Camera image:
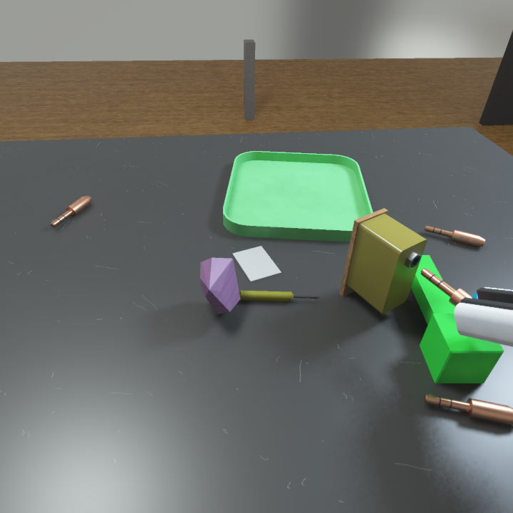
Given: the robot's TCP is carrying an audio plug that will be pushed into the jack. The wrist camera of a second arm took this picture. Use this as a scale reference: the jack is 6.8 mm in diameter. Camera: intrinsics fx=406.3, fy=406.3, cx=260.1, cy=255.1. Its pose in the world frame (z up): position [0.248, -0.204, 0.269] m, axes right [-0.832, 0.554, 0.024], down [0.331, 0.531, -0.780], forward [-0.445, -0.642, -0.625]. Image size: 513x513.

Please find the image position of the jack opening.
(415, 261)
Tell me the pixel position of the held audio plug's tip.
(422, 270)
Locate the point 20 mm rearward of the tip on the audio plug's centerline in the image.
(444, 286)
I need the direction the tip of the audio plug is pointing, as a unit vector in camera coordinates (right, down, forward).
[-0.53, -0.57, 0.63]
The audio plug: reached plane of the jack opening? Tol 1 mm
No
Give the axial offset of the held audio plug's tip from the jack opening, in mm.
8
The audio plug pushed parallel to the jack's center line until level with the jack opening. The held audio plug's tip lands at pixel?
(414, 264)
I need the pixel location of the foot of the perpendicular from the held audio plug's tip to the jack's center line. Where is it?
(423, 267)
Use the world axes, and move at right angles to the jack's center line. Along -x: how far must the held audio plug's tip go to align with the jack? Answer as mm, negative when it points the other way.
0
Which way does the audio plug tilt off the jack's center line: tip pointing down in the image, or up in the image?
Up
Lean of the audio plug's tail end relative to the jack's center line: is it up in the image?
No
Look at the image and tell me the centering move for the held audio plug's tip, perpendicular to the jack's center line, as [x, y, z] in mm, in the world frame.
[0.1, 0.0, 3.0]
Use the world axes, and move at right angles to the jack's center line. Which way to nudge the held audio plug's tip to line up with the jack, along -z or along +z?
+z
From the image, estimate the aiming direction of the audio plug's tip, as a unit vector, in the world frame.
[-0.03, -1.00, 0.04]
